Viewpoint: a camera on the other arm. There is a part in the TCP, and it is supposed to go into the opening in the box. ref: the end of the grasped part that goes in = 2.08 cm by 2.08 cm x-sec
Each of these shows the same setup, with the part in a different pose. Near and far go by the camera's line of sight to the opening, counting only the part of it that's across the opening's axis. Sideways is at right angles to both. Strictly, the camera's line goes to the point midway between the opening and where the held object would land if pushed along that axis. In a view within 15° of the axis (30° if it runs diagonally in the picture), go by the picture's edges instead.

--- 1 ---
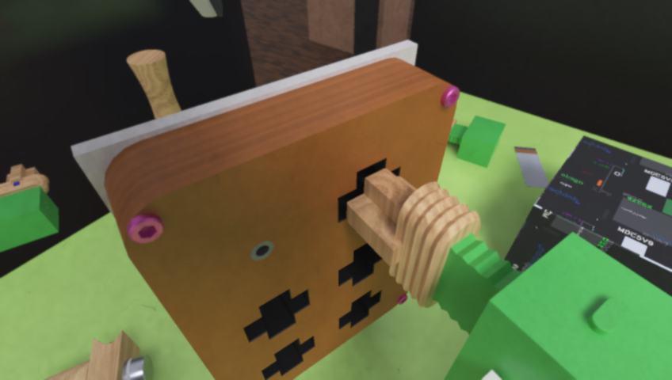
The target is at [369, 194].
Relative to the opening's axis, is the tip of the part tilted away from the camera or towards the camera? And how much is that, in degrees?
0°

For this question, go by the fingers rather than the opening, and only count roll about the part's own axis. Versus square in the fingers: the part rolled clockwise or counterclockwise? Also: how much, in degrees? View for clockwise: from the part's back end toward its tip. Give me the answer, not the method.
0°

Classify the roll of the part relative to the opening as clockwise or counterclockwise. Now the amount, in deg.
0°

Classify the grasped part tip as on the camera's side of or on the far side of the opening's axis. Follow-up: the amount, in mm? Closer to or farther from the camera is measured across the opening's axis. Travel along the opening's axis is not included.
0.0 mm

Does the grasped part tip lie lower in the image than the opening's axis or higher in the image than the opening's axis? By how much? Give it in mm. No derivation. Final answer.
0.0 mm

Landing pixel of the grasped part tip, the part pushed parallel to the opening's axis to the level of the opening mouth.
[369, 194]

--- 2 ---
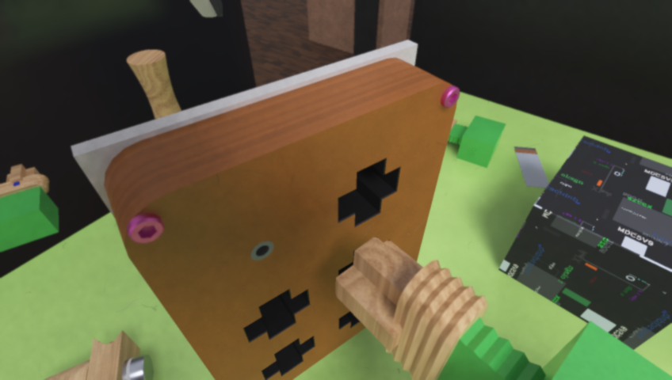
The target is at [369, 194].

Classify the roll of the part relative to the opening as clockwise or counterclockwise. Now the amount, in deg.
clockwise, 2°

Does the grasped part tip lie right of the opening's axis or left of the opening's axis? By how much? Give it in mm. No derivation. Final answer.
left, 16.6 mm

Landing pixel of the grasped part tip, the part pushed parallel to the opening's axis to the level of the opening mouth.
[330, 231]

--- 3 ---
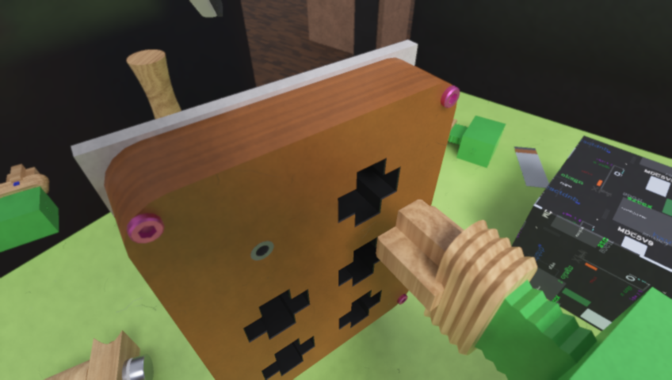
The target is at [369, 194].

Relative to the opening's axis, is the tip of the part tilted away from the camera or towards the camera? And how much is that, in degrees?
0°

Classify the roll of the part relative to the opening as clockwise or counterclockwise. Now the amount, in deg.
0°

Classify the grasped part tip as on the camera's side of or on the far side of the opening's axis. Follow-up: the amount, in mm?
camera's side, 0.8 mm

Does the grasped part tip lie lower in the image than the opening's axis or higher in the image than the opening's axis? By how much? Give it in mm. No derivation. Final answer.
lower, 0.7 mm

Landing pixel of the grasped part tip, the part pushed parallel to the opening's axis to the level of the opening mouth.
[367, 195]

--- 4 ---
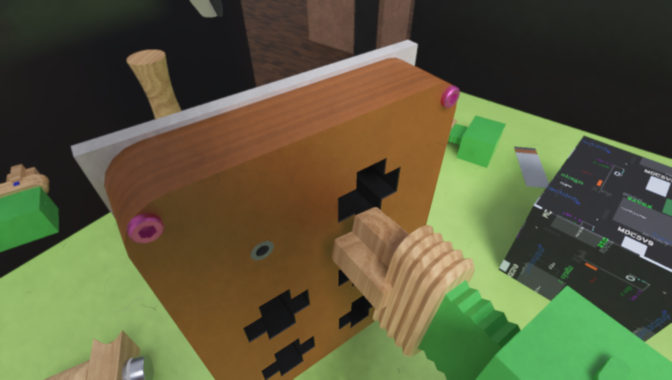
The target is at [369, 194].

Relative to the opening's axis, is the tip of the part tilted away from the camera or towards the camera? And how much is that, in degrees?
towards, 1°

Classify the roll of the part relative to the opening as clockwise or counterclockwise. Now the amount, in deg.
clockwise, 9°

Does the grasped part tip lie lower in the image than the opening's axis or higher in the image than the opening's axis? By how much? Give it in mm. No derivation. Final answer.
lower, 11.2 mm

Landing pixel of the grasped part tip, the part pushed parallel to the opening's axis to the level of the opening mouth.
[344, 220]

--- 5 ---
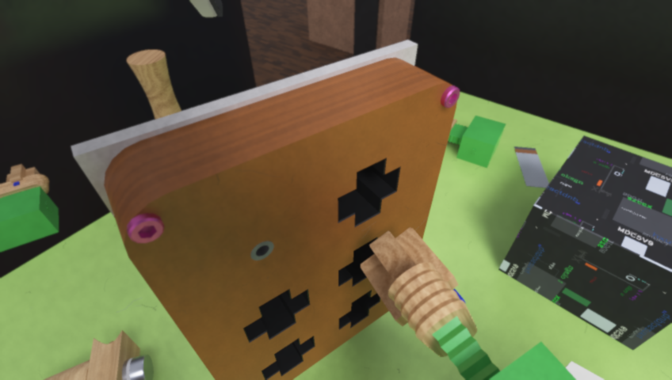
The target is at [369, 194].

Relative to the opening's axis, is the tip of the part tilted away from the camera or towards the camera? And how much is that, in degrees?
away, 5°

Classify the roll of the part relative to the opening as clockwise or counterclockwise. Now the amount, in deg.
counterclockwise, 26°

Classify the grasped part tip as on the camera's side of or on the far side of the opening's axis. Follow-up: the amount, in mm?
far side, 14.6 mm

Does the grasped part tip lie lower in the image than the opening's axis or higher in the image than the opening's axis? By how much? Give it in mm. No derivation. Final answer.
lower, 8.7 mm

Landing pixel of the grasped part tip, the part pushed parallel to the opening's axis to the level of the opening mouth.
[367, 229]

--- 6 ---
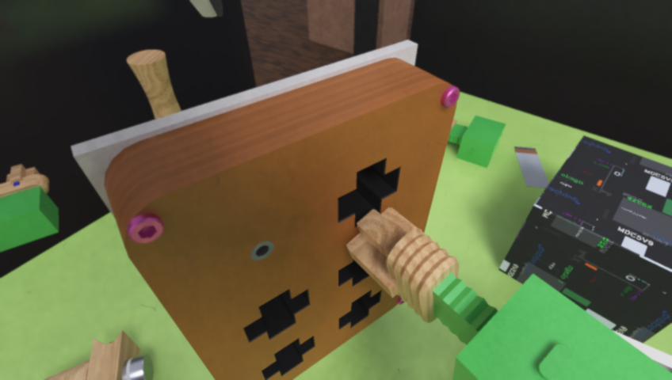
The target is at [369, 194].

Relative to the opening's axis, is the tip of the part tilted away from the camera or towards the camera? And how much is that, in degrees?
towards, 2°

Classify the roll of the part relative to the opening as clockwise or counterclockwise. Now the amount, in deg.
counterclockwise, 17°

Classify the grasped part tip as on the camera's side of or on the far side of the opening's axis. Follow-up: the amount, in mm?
far side, 15.1 mm

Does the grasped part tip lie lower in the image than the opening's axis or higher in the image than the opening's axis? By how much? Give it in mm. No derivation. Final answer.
lower, 8.6 mm

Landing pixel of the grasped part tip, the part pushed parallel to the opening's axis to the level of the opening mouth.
[368, 229]
